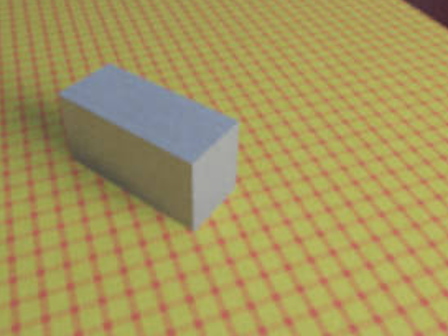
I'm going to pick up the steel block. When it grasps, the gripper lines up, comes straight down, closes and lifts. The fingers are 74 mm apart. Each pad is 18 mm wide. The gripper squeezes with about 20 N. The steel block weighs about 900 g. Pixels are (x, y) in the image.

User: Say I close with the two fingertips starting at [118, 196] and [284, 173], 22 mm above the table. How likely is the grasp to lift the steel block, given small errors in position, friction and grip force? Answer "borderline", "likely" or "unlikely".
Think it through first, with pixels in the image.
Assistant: Way in: clear.
The fingers overlap it by 21 mm from their tips.
They meet a corner or a slope.
That's too steep for friction to hold.
Answer: unlikely
